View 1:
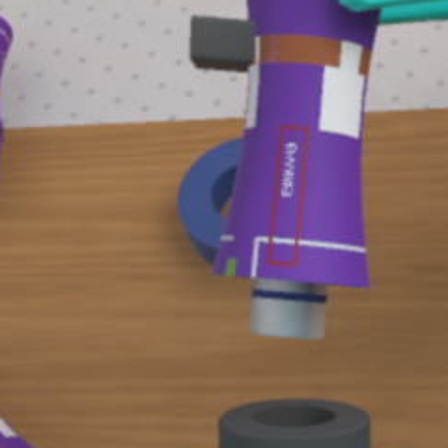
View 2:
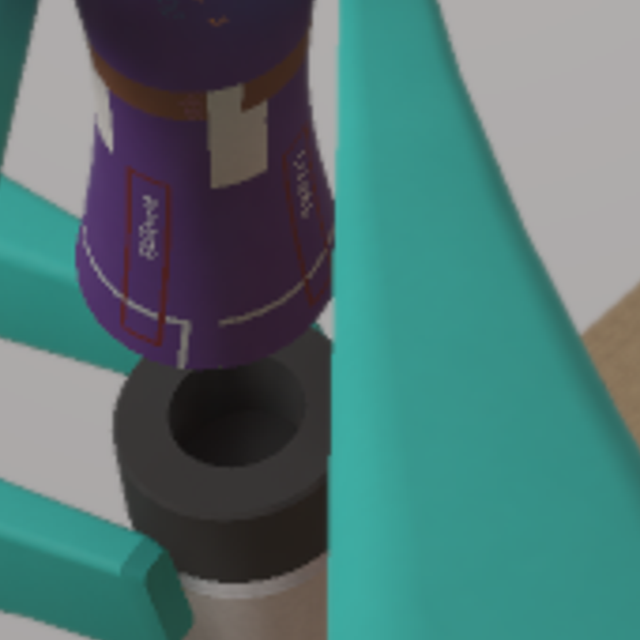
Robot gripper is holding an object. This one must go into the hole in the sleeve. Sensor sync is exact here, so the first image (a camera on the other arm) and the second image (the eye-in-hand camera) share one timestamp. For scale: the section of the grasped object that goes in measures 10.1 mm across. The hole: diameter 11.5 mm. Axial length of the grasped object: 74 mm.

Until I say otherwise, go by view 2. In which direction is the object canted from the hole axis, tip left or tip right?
left
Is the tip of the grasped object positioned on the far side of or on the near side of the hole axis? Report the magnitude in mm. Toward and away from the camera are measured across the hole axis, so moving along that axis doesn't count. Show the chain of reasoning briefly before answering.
View 2: tip at (213, 299), hole at (236, 409)
View 1: tip at (286, 335), hole at (294, 416)
Let g be the gap along the axis, d the offset away from view 2's camera, and s the offset to the right in view 2
s ≈ -0.5 mm
In view 2 it looks 8.6 mm out along the axis: 0.64 g + 0.77 d = 8.6
In view 1 it looks 10.8 mm out along the axis: 0.97 g - 0.16 d + 0.2 s = 10.8
Solving: g = 11.5 mm, d = 1.6 mm
So: 1.6 mm to the far side
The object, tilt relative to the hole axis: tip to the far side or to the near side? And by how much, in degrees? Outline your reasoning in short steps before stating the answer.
If it were straight, the object would be seen about 42° from end-on
It's seen about 32° from end-on
Its rear end leans 42 - 32 = 10° to the near side, so its tip points to the far side
So: 10° to the far side
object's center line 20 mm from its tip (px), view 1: (298, 186)
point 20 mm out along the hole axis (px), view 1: (292, 271)
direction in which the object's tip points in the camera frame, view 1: [-0.09, 1.00, 0.03]
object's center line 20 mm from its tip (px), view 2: (205, 152)
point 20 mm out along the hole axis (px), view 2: (210, 239)
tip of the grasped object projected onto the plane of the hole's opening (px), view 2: (228, 394)
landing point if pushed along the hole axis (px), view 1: (287, 418)
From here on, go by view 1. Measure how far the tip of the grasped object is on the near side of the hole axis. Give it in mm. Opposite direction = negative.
1.4
